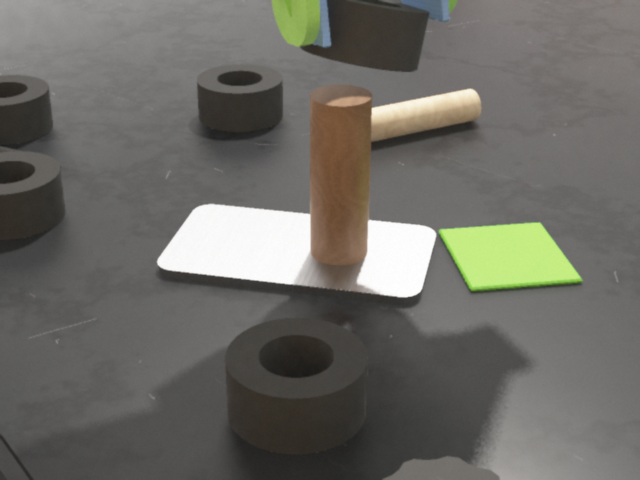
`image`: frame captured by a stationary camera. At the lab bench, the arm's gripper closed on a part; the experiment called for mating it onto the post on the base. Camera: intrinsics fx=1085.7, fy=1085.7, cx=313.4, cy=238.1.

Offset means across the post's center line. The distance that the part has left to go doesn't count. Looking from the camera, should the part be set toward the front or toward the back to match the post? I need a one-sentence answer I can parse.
It should be set toward the front.
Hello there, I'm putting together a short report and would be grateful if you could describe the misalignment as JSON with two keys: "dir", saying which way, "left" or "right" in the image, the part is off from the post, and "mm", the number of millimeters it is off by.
{"dir": "right", "mm": 4.7}
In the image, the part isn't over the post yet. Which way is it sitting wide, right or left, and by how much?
Right, 4.7 mm
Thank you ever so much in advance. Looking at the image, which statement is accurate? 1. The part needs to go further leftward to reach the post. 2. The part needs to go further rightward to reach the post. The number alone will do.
1
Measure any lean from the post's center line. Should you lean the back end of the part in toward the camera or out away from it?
toward
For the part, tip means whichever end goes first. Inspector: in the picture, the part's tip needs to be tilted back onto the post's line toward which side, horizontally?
Right
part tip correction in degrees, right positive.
10
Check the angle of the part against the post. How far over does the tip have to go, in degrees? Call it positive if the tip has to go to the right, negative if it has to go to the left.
+10°
